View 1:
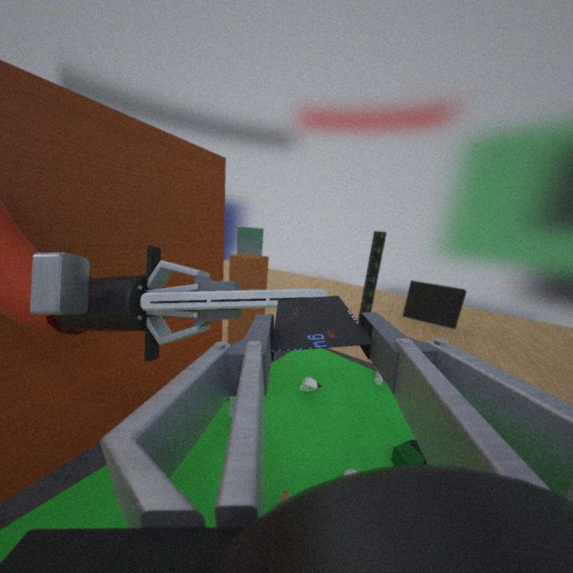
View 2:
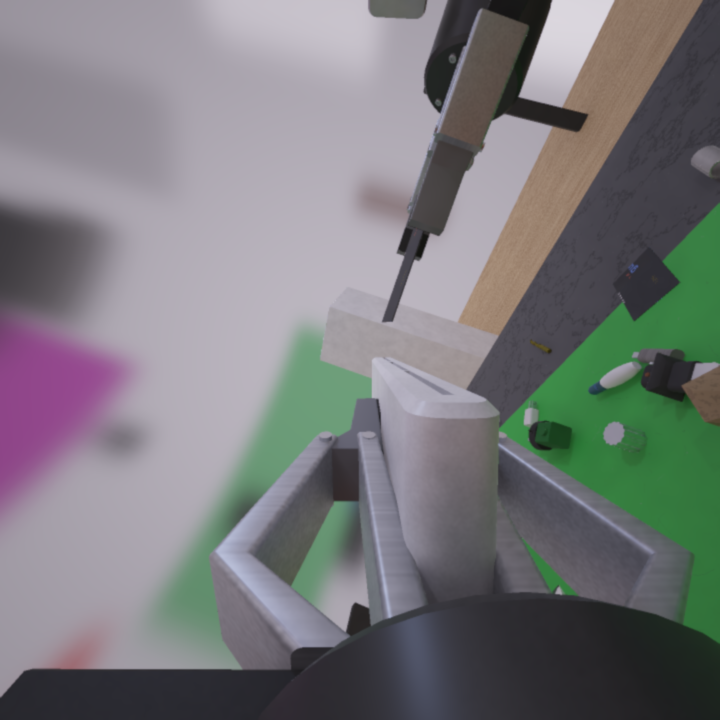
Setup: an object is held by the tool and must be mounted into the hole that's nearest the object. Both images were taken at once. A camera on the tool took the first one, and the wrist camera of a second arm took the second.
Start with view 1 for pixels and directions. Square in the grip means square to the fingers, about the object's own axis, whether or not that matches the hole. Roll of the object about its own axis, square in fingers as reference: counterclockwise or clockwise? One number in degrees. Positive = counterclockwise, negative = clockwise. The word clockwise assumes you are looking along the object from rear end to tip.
4
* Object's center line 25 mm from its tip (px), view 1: x=310, y=307
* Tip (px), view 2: x=386, y=322
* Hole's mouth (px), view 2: x=386, y=359
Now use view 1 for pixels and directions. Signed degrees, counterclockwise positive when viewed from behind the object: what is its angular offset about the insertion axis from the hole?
+4
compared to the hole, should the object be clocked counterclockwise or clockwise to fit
clockwise
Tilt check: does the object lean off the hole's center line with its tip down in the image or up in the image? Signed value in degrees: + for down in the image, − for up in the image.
-19
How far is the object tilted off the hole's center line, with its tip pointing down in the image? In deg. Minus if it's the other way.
-19
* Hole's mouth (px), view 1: x=296, y=298
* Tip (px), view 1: x=308, y=298
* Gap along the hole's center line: 27.6 mm
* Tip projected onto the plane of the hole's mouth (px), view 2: x=386, y=358
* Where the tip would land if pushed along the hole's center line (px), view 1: x=304, y=298
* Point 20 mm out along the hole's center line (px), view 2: x=386, y=331
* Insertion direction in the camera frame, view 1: [-0.04, 0.08, 1.00]
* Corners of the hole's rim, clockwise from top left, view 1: x=269, y=298, x=323, y=296, x=323, y=299, x=269, y=300
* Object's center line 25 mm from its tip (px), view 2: x=397, y=289
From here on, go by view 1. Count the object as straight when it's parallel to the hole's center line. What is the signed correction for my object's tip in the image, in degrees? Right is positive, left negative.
-2°
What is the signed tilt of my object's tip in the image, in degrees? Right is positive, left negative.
2°
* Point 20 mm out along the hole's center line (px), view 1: x=298, y=298
